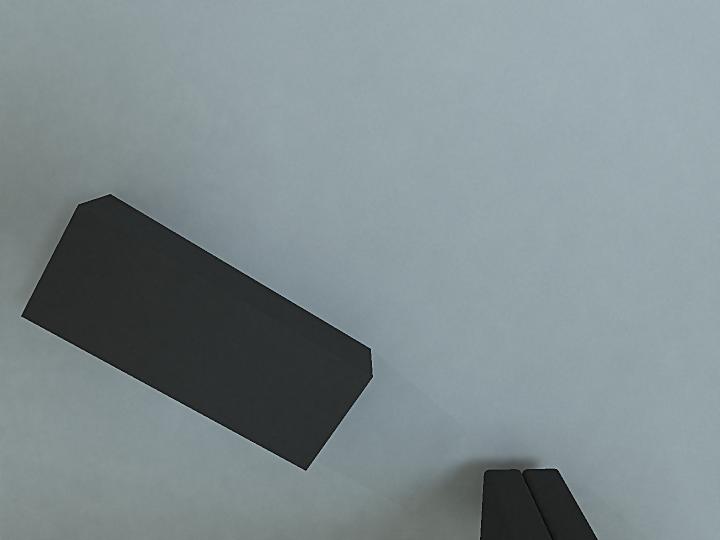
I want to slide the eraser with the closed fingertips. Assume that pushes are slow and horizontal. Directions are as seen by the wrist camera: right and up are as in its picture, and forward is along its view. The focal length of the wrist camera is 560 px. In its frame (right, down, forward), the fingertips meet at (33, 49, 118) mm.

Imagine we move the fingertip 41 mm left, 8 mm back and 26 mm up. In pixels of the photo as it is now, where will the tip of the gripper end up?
(319, 390)

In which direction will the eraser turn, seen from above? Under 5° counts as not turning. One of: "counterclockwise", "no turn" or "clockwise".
no turn

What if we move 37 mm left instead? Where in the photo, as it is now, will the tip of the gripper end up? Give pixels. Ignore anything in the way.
(343, 504)

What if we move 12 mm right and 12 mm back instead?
(596, 531)
